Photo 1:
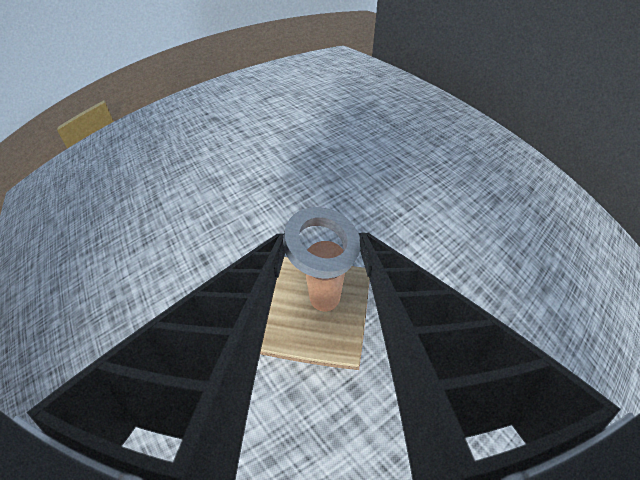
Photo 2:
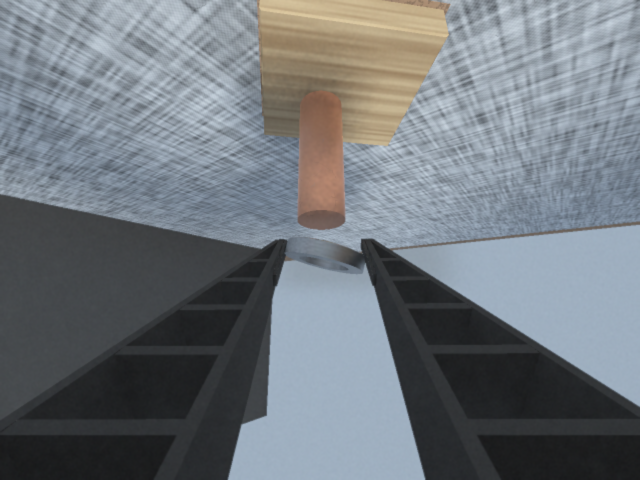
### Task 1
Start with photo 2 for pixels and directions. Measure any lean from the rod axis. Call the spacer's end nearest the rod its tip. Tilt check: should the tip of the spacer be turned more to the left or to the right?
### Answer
left

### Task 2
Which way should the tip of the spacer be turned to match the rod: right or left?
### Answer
Left

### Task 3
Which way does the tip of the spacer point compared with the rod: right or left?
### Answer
Right

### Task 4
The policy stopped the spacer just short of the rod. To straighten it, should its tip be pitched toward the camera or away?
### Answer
Its tip should be pitched away from the camera.

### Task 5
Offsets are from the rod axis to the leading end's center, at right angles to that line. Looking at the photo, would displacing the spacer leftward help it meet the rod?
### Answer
Yes

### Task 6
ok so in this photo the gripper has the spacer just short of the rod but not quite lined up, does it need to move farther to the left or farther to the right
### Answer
farther to the left

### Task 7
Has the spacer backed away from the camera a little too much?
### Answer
Yes
